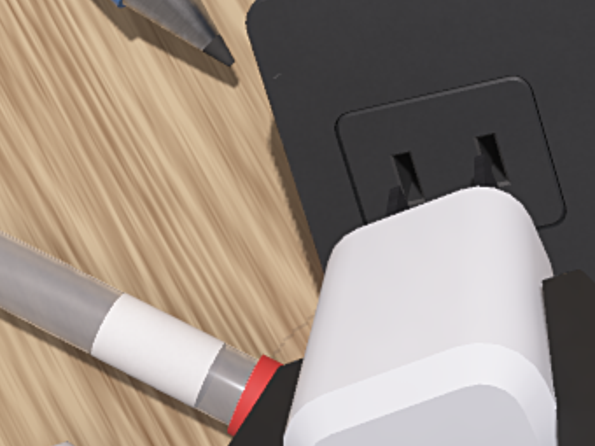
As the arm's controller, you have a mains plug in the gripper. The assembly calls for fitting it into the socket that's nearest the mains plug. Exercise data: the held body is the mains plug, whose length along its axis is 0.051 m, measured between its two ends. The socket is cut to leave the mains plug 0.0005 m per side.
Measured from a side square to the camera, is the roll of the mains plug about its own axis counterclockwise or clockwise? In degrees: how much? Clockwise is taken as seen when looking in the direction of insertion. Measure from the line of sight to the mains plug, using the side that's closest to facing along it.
counterclockwise, 26 degrees

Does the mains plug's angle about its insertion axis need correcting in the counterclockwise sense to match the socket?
No.

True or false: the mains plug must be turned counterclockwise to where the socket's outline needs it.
False

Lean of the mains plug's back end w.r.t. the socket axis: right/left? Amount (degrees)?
right, 3 degrees

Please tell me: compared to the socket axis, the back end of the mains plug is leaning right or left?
right

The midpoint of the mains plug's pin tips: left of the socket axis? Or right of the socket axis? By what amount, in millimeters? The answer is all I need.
left, 0.1 mm

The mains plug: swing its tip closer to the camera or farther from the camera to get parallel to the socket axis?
closer

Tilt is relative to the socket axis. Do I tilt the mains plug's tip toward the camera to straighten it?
Yes.

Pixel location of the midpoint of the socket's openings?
[449, 169]

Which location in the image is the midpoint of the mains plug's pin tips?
[445, 189]

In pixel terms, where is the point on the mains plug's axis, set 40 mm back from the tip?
[432, 393]

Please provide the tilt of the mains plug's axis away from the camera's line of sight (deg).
29 degrees

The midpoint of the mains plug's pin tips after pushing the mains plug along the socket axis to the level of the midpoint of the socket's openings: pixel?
[449, 169]
